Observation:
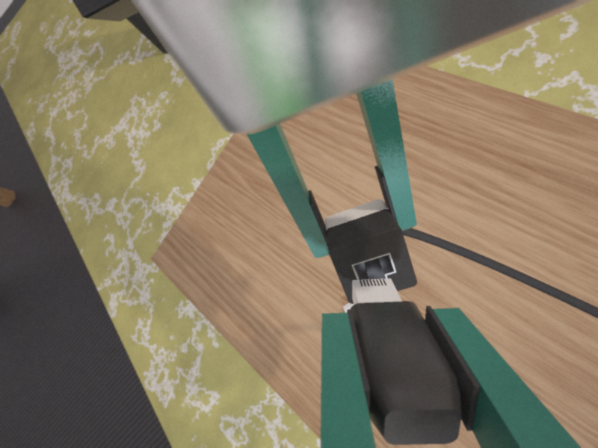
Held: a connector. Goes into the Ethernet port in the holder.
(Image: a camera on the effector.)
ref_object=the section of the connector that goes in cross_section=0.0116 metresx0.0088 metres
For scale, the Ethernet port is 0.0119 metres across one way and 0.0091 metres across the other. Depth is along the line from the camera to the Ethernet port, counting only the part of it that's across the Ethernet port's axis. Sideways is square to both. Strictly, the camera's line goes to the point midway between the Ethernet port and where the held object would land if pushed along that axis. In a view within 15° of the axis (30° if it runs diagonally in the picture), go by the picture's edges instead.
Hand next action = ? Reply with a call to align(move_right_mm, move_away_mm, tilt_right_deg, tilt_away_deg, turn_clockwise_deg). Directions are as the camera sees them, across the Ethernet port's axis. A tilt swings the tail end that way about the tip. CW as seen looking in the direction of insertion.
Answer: align(2.8, -1.3, -2, 3, -18)

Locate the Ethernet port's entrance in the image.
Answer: (373, 268)

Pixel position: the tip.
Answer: (371, 288)

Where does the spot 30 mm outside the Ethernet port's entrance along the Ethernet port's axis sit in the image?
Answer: (397, 334)

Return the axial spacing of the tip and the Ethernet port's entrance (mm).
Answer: 8.0 mm

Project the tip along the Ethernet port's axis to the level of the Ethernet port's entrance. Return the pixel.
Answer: (366, 274)
